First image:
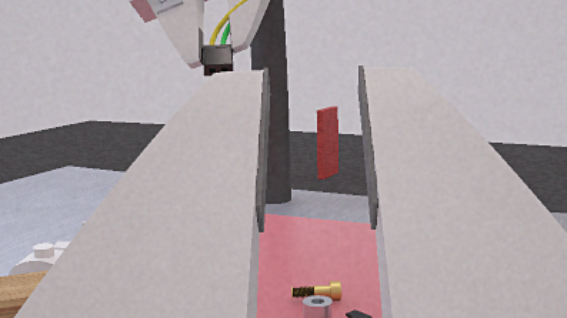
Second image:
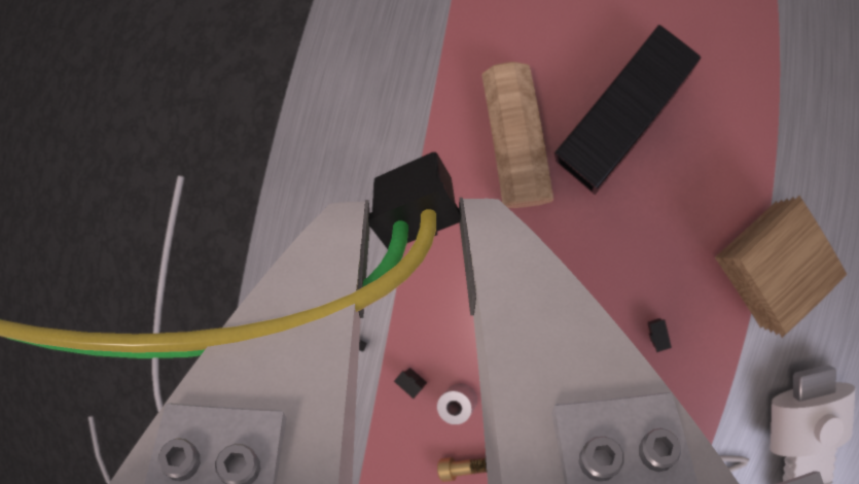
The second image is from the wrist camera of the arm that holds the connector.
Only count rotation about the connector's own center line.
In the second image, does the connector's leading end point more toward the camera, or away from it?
away

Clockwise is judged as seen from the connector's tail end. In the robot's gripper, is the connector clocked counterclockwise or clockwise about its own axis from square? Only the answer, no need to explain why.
counterclockwise

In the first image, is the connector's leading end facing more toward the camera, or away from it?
toward
